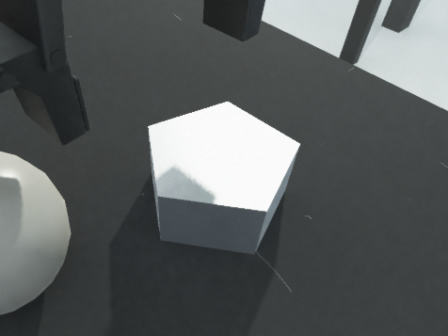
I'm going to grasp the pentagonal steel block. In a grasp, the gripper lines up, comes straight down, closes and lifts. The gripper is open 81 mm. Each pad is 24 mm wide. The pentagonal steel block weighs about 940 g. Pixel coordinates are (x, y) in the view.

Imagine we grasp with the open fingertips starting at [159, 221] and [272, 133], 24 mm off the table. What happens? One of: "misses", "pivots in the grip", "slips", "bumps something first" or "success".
success
